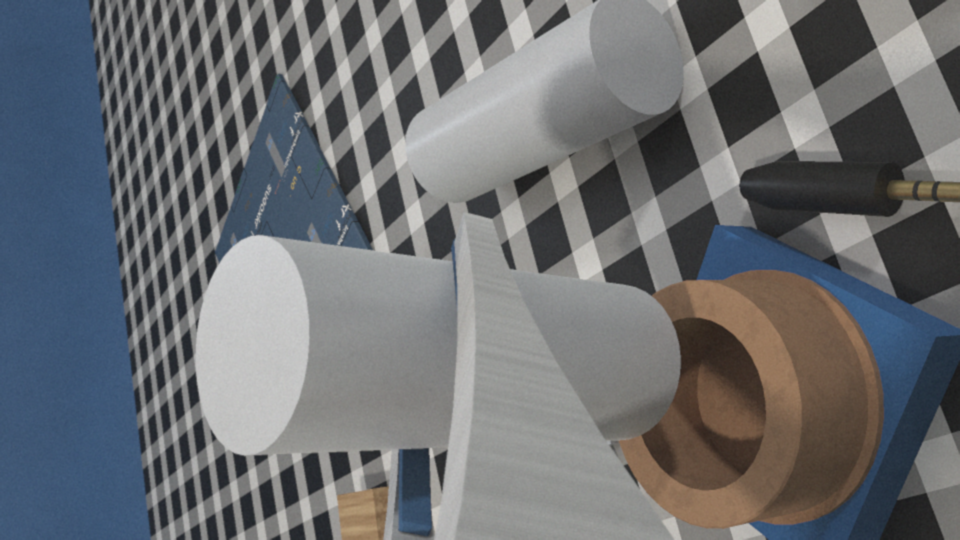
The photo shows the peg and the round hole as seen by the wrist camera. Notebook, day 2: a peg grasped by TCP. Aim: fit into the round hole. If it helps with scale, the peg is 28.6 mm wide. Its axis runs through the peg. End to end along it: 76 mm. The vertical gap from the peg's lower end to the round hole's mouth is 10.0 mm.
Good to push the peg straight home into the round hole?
No. Swing the peg's tail end 3.9° down in the image and 8.1° away from the camera, pivoting on its tip. Shift the peg 9 mm down in the image and 9 mm towards the camera. Then guide it straight in.

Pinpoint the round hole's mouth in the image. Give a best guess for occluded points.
[695, 403]

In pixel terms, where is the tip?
[615, 361]

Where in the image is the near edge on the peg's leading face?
[680, 355]

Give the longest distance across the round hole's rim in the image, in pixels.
174 px

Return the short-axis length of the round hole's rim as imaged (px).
130 px

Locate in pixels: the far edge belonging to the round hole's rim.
[634, 406]

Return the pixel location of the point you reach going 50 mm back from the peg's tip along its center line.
[405, 351]

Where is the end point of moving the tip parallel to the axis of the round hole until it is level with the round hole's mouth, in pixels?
[653, 359]
